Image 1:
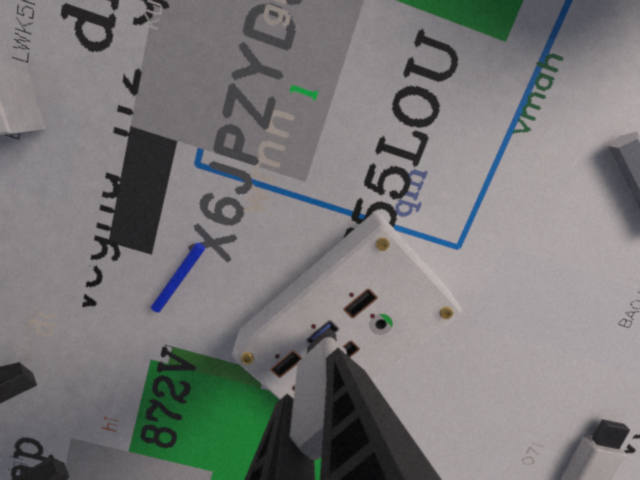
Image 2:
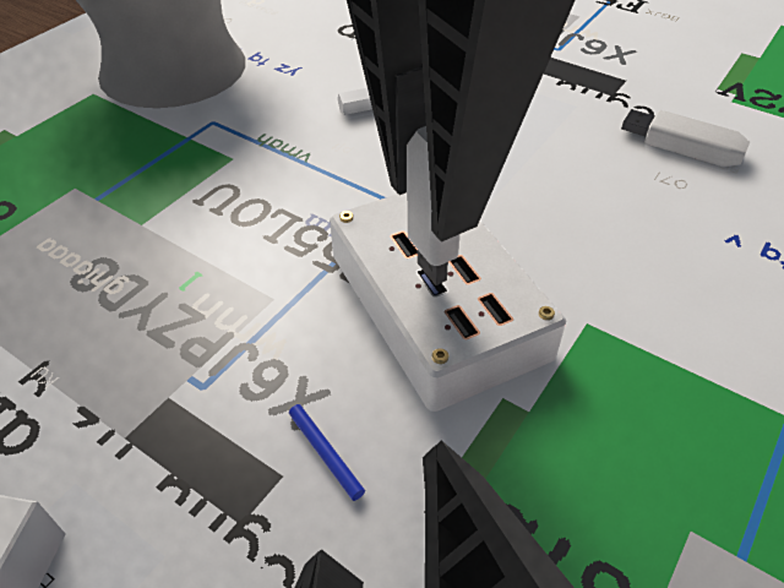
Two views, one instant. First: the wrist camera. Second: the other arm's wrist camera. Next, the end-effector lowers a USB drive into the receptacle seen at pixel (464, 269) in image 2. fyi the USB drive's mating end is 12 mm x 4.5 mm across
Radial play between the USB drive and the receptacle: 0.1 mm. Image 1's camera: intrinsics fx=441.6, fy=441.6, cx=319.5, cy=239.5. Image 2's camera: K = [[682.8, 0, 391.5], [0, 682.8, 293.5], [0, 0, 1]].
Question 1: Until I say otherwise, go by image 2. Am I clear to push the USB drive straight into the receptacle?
No. Roll the USB drive 3 degrees clockwise, as seen from its back end. Shift the USB drive 10.6 mm to the right and 7.0 mm further from the camera. Then slide it straight in.

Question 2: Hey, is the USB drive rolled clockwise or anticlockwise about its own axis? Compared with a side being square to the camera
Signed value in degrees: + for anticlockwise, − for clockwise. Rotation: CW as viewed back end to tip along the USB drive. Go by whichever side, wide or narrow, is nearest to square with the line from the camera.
33
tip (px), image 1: [321, 340]
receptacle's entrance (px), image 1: [343, 354]
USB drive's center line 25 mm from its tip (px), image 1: [321, 380]
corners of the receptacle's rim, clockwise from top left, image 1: [327, 359], [350, 341], [358, 349], [335, 367]
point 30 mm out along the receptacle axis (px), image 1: [349, 404]
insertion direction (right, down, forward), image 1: [-0.01, -0.31, 0.95]
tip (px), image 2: [431, 271]
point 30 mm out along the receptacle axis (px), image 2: [471, 200]
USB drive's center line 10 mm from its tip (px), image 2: [432, 250]
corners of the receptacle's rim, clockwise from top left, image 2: [449, 260], [461, 255], [479, 278], [467, 283]
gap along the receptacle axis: 4.8 mm
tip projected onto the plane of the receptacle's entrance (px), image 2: [431, 282]
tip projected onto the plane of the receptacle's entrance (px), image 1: [321, 334]
